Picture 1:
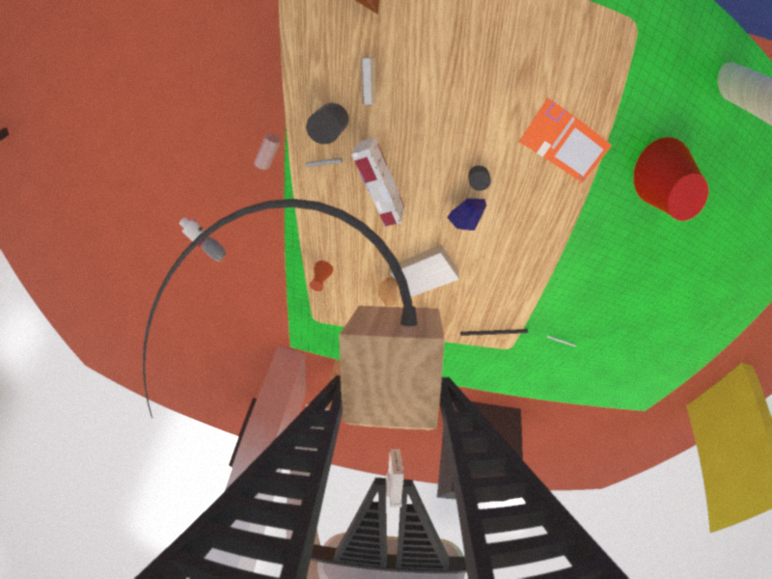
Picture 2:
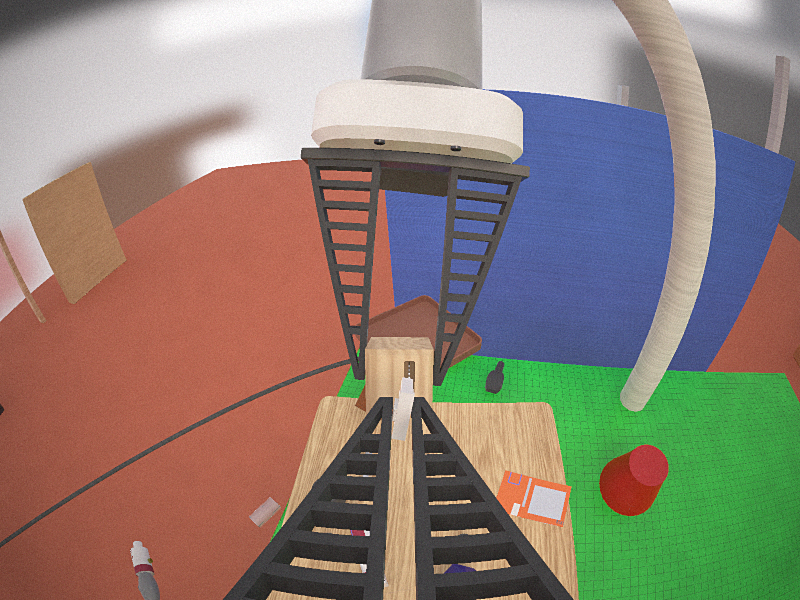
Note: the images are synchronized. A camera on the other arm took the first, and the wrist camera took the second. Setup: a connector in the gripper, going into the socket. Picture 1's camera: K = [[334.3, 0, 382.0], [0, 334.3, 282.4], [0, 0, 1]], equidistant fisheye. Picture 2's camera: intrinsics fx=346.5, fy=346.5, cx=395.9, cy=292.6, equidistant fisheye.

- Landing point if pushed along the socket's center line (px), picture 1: (398, 411)
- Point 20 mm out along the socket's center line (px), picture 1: (403, 449)

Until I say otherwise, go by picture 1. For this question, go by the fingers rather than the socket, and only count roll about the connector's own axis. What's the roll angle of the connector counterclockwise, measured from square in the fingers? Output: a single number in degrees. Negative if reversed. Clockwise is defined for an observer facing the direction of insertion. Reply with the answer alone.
-9.9
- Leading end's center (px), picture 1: (396, 460)
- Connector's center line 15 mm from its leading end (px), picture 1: (394, 484)
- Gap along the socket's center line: 26.6 mm
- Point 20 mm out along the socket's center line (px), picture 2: (410, 391)
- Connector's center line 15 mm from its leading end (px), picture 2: (403, 410)

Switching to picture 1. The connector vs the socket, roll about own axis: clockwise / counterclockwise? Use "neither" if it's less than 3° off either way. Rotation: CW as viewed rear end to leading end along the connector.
Clockwise

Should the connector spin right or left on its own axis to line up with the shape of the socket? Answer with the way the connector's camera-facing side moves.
Left
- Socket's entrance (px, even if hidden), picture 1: (405, 411)
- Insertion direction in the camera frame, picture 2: [0.02, -0.05, 1.00]
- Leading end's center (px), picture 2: (404, 397)
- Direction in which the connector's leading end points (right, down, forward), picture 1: [0.03, -0.98, -0.19]
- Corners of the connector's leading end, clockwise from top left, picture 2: (402, 377), (413, 378), (405, 416), (395, 414)
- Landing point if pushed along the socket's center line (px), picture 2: (403, 378)
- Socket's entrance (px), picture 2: (409, 378)

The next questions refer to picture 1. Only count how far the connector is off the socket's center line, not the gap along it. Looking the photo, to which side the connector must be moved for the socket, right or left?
Right

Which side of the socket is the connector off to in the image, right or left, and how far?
Left, 2.7 mm
